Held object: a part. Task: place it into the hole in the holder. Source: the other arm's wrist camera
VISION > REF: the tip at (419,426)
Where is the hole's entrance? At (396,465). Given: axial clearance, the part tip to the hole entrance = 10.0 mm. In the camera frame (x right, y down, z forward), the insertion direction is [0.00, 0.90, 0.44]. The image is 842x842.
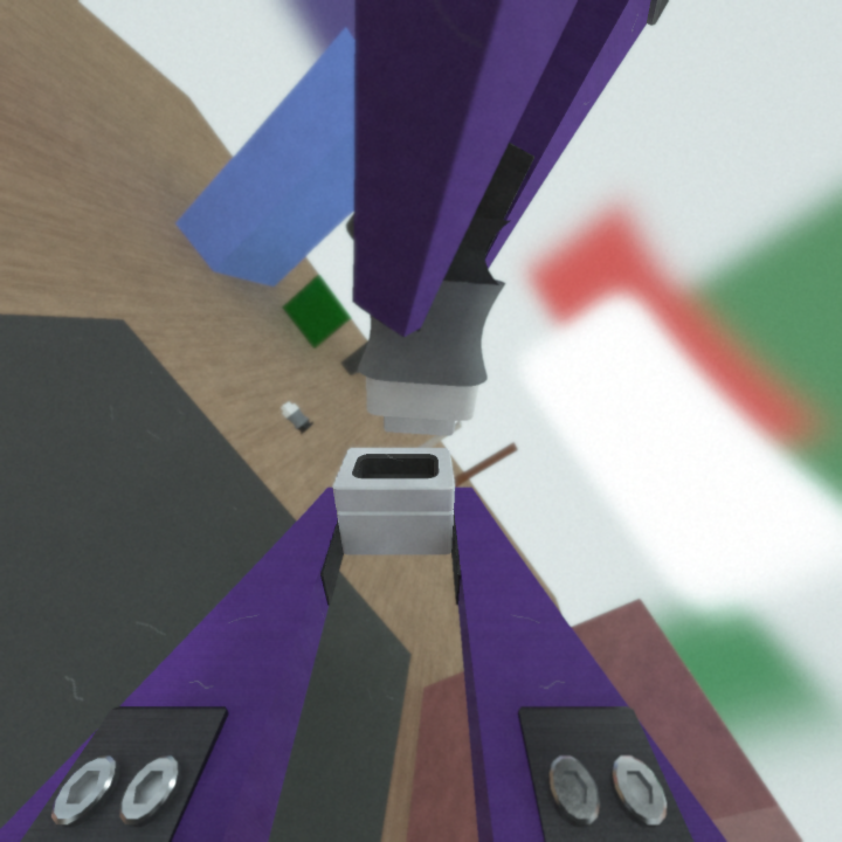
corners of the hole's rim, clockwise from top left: (361,455), (434,455), (435,476), (354,476)
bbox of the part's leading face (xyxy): [384, 418, 452, 436]
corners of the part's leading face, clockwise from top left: (387,418), (450,422), (452,436), (384,431)
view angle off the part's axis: 58 degrees
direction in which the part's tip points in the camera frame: [-0.08, 0.86, 0.50]
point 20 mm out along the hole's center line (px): (393,396)
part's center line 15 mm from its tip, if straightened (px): (418,372)
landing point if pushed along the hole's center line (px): (419,458)
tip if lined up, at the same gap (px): (394,432)
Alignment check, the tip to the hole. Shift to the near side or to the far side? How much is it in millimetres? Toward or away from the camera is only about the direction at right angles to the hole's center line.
2.9 mm to the near side
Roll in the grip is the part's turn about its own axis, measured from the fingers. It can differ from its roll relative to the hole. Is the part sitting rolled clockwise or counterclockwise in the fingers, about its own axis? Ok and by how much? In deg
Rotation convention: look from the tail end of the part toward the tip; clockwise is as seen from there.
26 degrees counterclockwise
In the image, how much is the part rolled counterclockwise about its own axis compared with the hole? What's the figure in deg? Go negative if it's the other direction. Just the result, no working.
0
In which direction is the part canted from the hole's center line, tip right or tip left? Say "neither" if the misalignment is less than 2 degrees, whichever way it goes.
left
